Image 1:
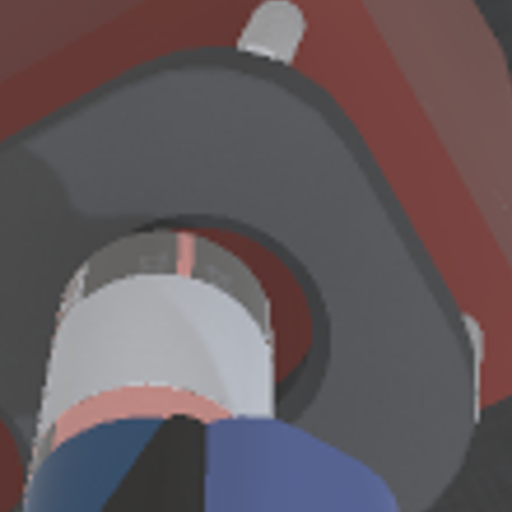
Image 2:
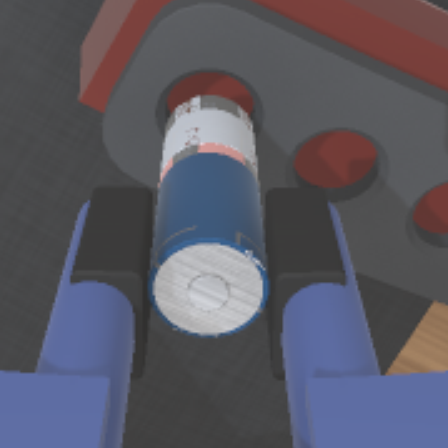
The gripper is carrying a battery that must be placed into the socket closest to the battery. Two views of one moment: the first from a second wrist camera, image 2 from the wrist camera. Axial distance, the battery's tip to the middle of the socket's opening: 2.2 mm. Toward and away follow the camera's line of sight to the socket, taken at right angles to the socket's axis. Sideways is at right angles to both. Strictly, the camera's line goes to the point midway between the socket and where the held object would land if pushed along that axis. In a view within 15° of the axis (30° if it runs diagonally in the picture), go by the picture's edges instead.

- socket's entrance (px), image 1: (202, 336)
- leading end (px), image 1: (164, 325)
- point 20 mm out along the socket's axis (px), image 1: (164, 433)
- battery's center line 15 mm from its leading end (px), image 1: (157, 413)
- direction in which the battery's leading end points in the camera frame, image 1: [0.01, -0.53, 0.85]
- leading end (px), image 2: (209, 135)
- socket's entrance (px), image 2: (209, 115)
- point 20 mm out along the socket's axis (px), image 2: (207, 166)
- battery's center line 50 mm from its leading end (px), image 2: (208, 245)
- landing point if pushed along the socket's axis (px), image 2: (209, 129)
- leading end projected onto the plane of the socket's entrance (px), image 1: (169, 315)
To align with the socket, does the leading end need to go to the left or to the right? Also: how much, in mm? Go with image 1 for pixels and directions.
right, 3.4 mm
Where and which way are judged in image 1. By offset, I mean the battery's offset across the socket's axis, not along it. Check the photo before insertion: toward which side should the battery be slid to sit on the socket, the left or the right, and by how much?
The right, 3.4 mm
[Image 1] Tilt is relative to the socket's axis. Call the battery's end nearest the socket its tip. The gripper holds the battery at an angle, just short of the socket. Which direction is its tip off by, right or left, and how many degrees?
Left, 9 degrees
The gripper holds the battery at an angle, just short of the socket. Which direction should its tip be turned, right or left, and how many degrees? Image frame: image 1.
Right, 9 degrees
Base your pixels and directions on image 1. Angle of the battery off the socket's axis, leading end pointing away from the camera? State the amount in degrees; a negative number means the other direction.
-3
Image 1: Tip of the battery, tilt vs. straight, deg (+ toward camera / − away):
3°
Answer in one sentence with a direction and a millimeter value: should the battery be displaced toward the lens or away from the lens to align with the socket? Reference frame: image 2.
It should be displaced 3.4 mm toward the lens.
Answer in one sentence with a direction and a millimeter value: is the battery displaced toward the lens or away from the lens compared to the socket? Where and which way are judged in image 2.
It is displaced 3.4 mm away from the lens.
